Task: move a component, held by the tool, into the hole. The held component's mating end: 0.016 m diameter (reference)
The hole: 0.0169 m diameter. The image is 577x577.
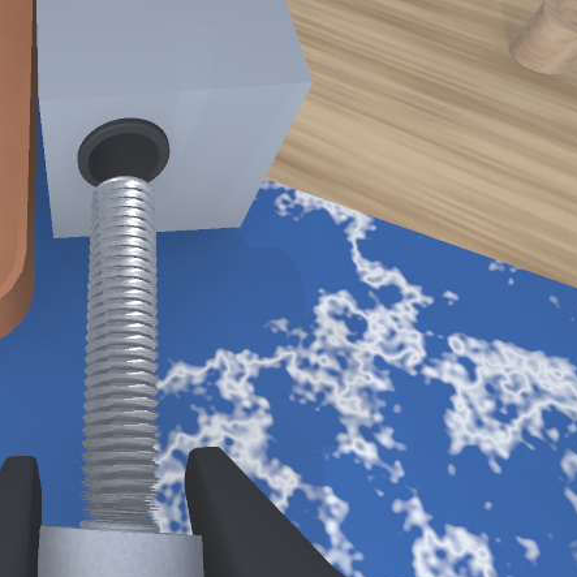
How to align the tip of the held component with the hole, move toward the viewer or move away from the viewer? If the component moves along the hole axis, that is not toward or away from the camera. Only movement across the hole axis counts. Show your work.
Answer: Tip at (123, 196), hole at (123, 161)
Gap along the axis ≈ 3.7 mm
Pushed straight in, it lands at (122, 184)
Its miss has a component of 22.3 px away from the viewer
Scale that way ≈ 2.89 px/mm
Offset = 22.3 / 2.89 = 7.7 mm
Final answer: Toward
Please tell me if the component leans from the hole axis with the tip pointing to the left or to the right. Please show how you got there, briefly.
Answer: Tip at (123, 196)
50 mm back along its center line: (120, 390)
If it were straight, that would be at (144, 389)
The difference has a component of 23.2 px to the left
At about 4.79 px/mm, that's 23.2 / 4.79 = 4.8 mm
Its rear end leans asin(4.8 / 50) = 6° that way, so its tip points to the right
Final answer: Right
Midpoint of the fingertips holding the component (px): (112, 469)
